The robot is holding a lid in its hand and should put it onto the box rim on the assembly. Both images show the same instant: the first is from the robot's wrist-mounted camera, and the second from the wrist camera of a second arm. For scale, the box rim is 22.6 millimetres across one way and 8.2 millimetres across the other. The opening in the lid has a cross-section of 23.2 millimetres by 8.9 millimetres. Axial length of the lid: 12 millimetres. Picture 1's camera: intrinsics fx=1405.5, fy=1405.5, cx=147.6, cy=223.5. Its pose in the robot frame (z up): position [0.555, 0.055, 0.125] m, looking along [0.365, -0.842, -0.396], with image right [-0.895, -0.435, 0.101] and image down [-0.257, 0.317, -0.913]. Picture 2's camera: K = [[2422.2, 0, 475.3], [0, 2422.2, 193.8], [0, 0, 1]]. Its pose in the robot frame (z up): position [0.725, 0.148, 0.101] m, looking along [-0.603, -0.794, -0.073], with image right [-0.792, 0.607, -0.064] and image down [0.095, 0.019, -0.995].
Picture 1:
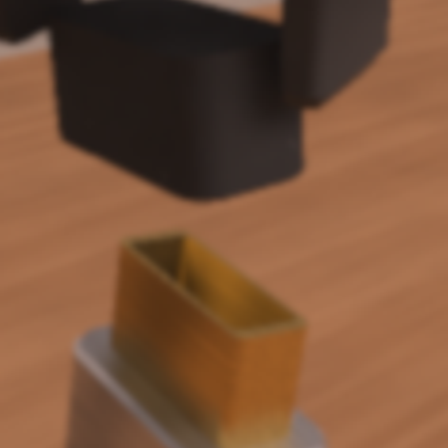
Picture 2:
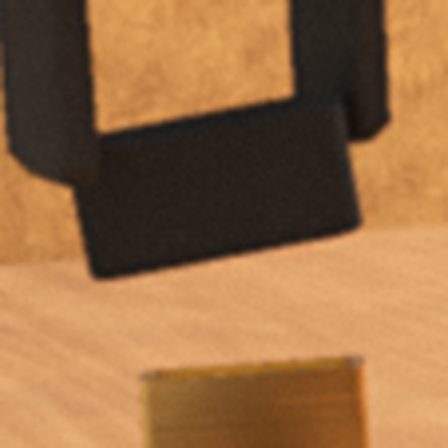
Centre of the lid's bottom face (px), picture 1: (175, 153)
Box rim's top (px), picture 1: (209, 279)
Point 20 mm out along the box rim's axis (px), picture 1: (235, 81)
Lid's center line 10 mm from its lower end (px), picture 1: (167, 47)
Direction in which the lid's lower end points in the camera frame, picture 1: [0.08, 0.93, 0.36]
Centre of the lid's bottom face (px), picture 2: (228, 245)
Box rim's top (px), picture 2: (252, 367)
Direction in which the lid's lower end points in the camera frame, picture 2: [0.18, 0.96, 0.21]
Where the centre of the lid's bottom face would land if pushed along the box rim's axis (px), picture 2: (237, 375)
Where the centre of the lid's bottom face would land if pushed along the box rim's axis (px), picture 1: (160, 280)
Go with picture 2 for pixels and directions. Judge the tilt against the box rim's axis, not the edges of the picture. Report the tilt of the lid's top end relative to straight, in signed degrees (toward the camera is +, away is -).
+7.5°
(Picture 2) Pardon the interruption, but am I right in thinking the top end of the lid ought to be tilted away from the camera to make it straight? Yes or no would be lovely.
Yes
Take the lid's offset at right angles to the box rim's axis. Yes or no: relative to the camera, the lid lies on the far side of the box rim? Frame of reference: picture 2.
No
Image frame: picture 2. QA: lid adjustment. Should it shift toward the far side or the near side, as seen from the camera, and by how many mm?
Far side, 5 mm
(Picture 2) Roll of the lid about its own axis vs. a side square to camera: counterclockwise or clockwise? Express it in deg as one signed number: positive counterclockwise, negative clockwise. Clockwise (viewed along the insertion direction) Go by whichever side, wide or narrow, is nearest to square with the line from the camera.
-3.2
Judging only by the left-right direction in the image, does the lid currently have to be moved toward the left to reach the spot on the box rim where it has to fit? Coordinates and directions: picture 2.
No
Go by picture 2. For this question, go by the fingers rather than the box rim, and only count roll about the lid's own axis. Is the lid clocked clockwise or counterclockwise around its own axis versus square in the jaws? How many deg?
Clockwise, 27.9°
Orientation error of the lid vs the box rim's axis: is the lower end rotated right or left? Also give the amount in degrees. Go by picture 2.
Right, 7.3°
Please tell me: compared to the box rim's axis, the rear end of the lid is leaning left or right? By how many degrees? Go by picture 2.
Left, 7.3°
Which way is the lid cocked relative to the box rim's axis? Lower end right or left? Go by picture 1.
Right
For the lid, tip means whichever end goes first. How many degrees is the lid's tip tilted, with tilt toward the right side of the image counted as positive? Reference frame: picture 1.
10.4°
